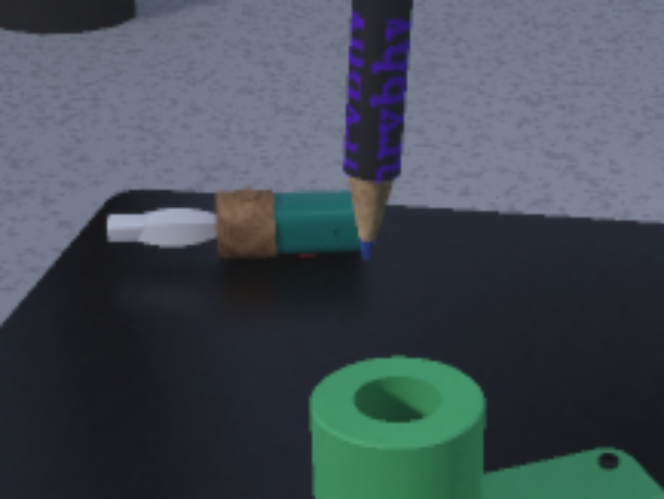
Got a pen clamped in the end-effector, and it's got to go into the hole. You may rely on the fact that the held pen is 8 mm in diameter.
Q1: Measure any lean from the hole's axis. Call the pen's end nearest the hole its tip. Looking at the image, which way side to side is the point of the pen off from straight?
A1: Left
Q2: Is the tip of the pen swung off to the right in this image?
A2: No.
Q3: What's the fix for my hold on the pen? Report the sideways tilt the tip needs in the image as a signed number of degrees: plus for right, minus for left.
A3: 4°
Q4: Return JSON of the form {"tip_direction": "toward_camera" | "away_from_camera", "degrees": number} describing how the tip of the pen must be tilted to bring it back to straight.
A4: {"tip_direction": "away_from_camera", "degrees": 2}
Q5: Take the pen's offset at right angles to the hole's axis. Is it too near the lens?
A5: No
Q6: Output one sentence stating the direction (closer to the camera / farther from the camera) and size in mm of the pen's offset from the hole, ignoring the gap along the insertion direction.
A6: The pen is 3.8 mm farther from the camera.
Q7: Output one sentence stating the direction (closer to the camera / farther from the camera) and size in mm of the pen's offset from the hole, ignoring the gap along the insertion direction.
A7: The pen is 3.8 mm farther from the camera.
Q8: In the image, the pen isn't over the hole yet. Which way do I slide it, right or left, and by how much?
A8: Right, 4.4 mm
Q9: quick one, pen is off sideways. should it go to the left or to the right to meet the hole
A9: to the right
